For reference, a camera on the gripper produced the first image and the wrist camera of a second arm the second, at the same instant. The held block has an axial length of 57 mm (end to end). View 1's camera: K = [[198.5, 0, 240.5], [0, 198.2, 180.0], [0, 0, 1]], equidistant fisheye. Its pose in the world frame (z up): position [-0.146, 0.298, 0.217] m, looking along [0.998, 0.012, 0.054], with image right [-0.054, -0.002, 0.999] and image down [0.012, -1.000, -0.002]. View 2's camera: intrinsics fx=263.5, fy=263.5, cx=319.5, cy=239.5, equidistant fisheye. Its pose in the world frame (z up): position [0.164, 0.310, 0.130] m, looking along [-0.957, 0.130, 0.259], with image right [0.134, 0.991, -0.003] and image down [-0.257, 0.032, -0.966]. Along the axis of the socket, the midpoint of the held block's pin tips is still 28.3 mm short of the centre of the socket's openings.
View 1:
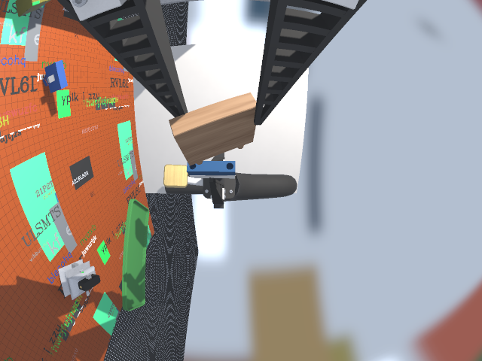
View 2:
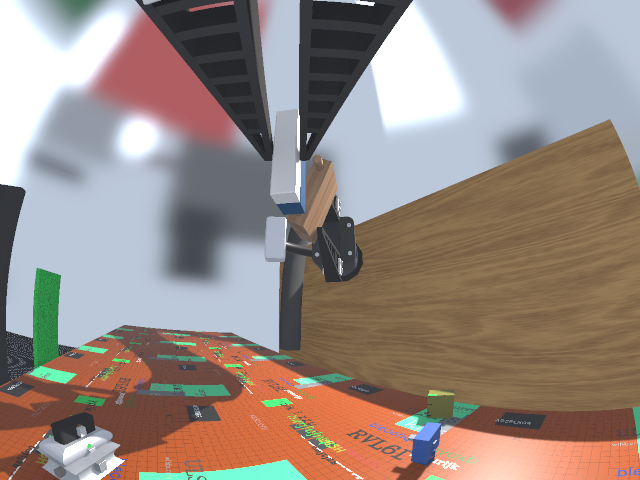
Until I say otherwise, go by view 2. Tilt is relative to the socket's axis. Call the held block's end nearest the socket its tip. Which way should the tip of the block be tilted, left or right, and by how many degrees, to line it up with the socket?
Right, 2 degrees

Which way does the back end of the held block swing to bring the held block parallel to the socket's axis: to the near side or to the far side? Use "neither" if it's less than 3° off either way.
neither

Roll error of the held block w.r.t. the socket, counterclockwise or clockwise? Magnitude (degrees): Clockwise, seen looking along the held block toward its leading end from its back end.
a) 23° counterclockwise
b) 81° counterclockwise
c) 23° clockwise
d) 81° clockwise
a

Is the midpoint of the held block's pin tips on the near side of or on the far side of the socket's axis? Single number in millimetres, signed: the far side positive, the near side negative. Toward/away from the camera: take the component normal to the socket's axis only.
9.5

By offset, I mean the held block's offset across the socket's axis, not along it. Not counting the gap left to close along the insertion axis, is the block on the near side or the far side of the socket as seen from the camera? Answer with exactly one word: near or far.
far

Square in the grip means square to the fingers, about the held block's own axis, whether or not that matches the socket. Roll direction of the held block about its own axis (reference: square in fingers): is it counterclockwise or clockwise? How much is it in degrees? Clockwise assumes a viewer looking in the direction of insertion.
23° counterclockwise

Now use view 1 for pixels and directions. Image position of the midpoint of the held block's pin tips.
[219, 153]

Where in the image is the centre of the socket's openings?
[210, 166]

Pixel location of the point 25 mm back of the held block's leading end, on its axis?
[217, 138]

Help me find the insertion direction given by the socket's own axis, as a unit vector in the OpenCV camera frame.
[-0.04, 0.26, 0.97]

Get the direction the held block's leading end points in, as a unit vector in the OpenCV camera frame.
[-0.03, 0.29, 0.96]

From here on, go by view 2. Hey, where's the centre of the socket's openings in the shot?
[295, 172]

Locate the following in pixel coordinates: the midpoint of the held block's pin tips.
[306, 180]

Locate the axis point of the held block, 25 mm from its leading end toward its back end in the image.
[313, 197]

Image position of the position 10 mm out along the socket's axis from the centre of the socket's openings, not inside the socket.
[298, 181]

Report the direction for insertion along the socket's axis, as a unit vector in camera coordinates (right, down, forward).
[-0.11, -0.27, -0.96]

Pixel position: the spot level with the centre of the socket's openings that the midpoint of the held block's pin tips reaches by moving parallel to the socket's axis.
[297, 156]

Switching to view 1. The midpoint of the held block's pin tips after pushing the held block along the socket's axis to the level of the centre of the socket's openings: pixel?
[221, 165]

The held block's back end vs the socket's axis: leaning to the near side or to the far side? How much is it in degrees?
2° to the far side

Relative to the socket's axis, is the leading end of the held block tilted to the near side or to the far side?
near side
